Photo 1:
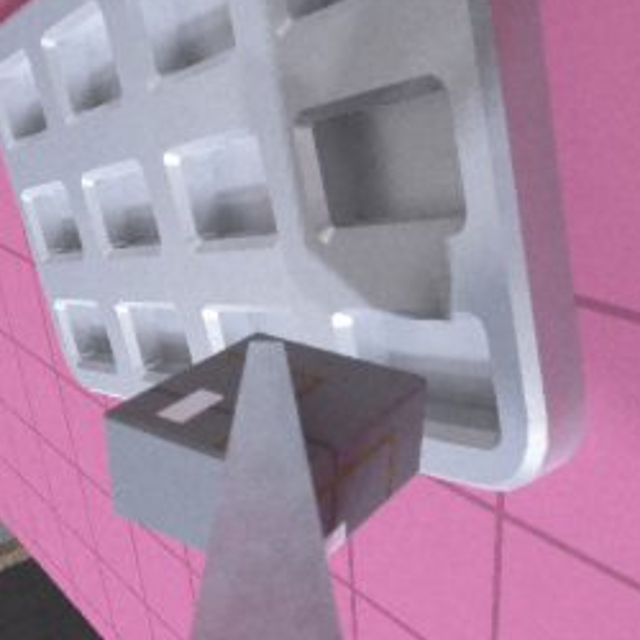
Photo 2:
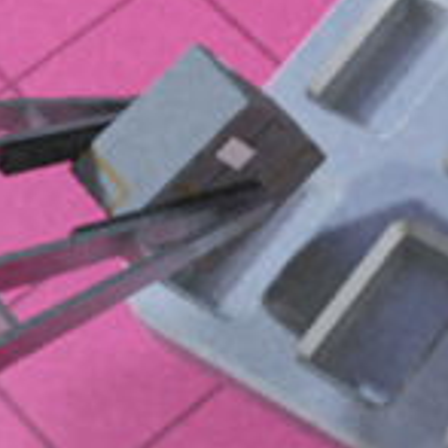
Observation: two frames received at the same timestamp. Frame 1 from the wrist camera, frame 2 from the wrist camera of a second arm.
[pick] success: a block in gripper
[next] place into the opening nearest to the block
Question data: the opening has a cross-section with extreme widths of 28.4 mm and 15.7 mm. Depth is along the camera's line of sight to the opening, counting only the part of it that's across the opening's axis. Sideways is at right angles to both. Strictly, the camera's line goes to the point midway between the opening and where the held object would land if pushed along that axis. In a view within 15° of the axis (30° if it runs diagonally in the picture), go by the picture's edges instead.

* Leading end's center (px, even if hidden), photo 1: [336, 399]
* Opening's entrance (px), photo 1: [410, 375]
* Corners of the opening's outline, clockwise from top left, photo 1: [339, 320], [474, 326], [491, 438], [359, 414]
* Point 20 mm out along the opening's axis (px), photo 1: [301, 422]
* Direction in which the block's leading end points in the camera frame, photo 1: [0.58, -0.39, 0.72]
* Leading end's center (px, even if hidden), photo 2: [243, 188]
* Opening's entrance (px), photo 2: [251, 231]
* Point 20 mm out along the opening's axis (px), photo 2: [227, 168]
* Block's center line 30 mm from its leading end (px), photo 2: [162, 137]
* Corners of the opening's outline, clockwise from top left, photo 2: [265, 149], [338, 189], [236, 316], [162, 273]
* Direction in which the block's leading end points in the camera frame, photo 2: [0.25, 0.24, 0.94]
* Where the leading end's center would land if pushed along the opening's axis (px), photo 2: [257, 228]
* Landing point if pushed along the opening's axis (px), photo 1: [404, 370]

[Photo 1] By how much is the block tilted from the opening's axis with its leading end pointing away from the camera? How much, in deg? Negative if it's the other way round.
18

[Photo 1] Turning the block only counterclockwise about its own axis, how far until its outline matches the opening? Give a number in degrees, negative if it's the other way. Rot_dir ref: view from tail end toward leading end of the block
17

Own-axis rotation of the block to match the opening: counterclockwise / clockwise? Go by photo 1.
Counterclockwise

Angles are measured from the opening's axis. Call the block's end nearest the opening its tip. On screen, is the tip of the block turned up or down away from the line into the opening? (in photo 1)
up

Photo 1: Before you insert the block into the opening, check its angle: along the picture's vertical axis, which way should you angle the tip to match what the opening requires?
Down

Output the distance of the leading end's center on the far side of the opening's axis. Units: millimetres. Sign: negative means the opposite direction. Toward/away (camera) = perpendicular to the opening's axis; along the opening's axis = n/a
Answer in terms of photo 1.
0.8

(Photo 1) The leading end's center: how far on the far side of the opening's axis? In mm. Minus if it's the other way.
0.8
